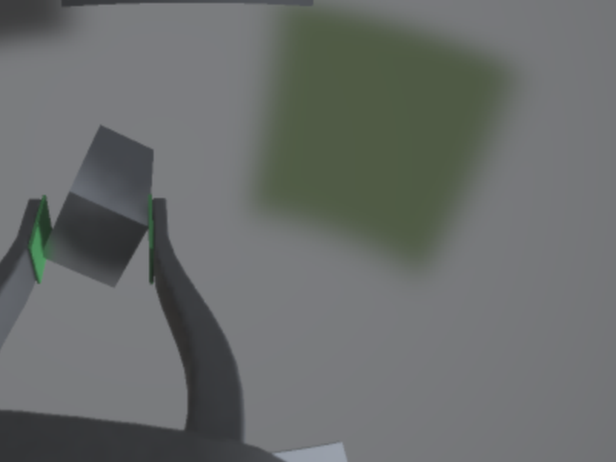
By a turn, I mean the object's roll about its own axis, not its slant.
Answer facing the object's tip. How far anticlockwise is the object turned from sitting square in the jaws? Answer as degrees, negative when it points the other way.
27
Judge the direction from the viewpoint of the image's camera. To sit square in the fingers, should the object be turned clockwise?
no
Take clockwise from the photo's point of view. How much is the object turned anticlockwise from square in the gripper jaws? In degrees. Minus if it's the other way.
-27
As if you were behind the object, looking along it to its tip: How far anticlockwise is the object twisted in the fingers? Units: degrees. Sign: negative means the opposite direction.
-27
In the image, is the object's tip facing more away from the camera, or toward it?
away
